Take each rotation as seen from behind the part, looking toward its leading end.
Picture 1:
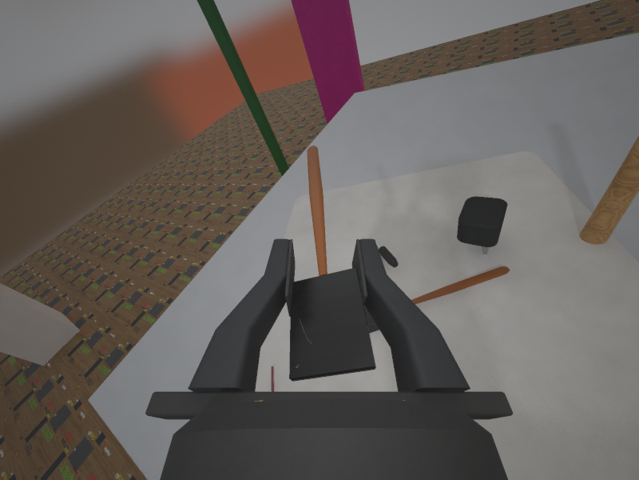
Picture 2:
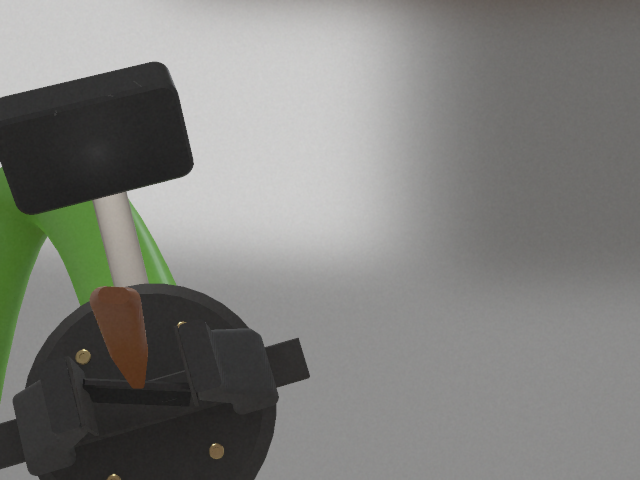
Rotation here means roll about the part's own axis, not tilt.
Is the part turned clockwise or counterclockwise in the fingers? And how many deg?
19° counterclockwise
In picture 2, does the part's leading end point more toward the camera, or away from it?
Toward
